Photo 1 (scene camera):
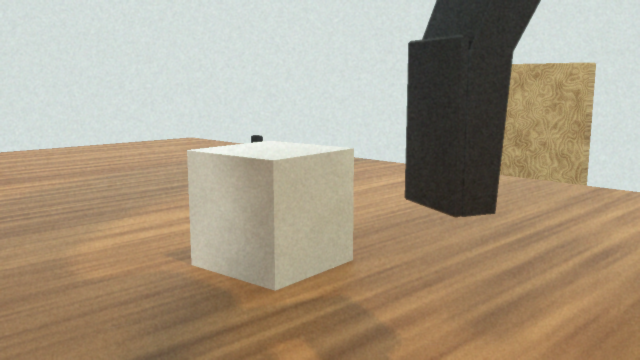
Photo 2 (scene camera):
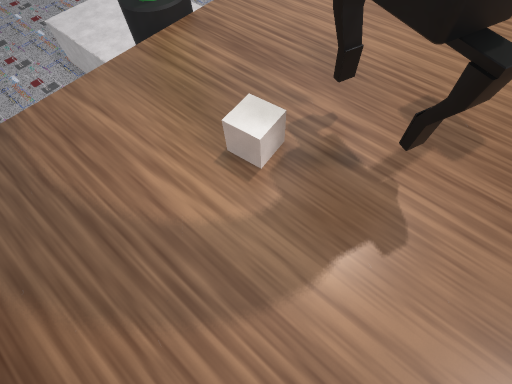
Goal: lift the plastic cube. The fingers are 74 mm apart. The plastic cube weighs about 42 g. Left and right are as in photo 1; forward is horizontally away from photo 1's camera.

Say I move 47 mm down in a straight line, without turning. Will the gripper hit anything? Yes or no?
Yes
